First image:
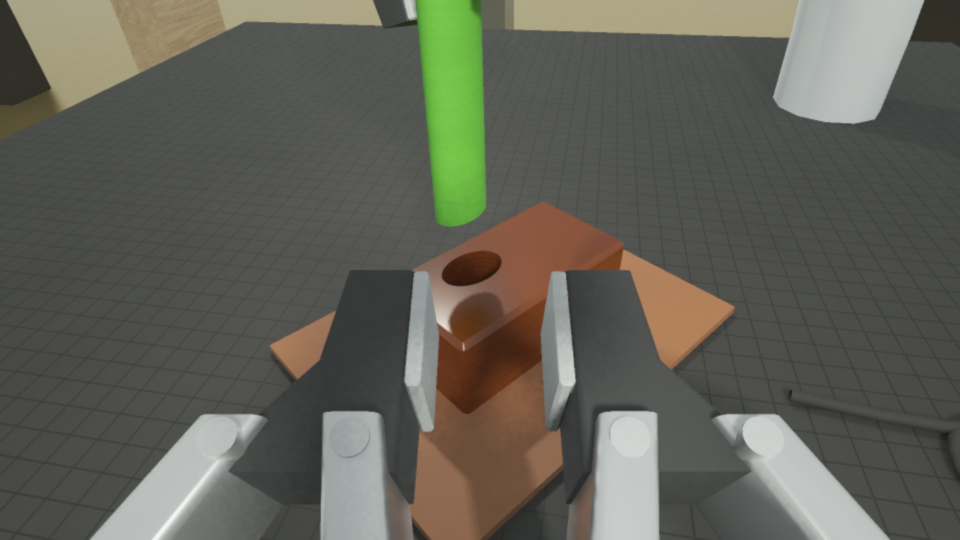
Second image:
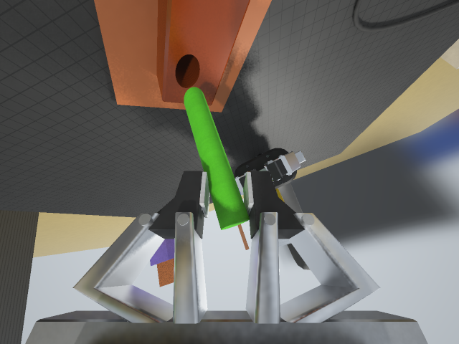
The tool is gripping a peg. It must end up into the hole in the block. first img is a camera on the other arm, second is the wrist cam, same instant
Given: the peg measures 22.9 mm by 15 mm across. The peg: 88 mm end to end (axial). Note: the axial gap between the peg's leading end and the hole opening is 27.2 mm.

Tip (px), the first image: x=461, y=209
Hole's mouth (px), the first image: x=472, y=267
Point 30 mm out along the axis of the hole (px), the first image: x=468, y=199
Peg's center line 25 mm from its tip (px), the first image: x=457, y=142
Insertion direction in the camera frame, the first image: [0.02, 0.79, 0.61]
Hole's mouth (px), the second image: x=187, y=72
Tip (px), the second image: x=194, y=101
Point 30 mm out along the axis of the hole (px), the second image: x=197, y=100
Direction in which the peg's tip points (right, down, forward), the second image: [-0.31, -0.87, 0.38]
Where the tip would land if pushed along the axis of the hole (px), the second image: x=186, y=76
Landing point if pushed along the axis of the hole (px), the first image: x=464, y=270

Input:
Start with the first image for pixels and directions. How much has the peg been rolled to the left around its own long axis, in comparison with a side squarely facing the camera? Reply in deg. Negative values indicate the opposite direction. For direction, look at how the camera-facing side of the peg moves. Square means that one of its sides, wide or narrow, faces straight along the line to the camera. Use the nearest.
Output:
+34.8

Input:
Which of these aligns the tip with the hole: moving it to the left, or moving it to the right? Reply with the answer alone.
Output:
Right

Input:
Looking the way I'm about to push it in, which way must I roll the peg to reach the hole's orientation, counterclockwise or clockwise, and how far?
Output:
Clockwise, 16.8°.

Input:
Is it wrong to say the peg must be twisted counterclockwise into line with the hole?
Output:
Yes

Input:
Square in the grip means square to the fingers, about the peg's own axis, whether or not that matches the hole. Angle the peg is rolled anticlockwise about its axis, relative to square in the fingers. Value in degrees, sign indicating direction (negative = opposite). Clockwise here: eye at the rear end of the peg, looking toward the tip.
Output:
-6.0

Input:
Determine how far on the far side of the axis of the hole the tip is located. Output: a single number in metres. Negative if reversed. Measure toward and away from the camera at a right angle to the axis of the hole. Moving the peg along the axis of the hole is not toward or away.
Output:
-0.002

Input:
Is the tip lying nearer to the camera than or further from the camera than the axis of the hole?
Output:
Nearer
